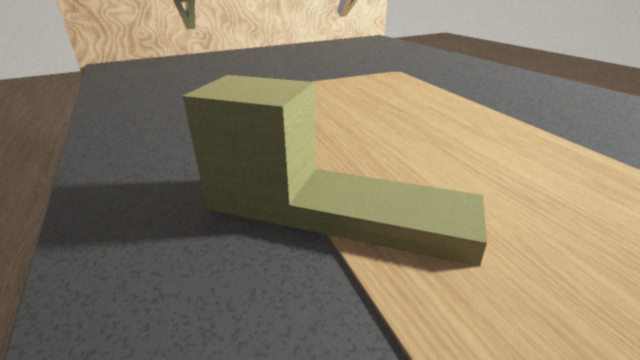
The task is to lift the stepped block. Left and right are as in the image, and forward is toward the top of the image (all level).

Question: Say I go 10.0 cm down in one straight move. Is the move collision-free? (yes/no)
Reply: no
